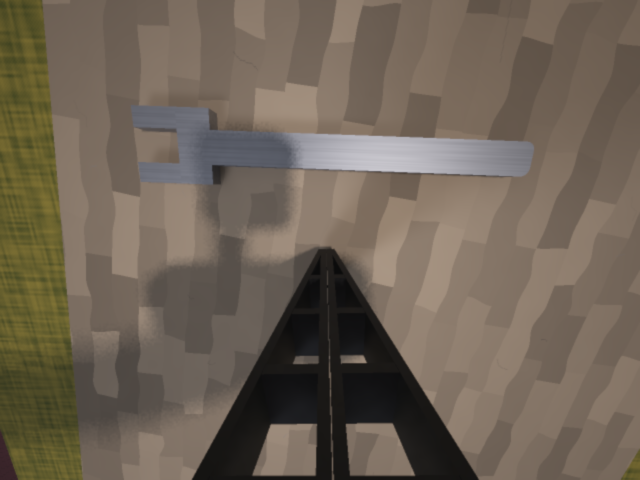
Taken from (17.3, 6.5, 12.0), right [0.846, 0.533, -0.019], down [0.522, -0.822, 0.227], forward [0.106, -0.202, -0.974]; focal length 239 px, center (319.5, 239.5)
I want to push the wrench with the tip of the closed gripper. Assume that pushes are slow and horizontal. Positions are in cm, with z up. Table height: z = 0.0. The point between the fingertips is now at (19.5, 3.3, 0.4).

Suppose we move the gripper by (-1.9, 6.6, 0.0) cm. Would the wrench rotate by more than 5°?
Yes.

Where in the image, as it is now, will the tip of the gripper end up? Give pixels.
(370, 122)

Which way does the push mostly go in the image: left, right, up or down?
up

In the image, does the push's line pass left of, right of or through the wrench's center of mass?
Right of it
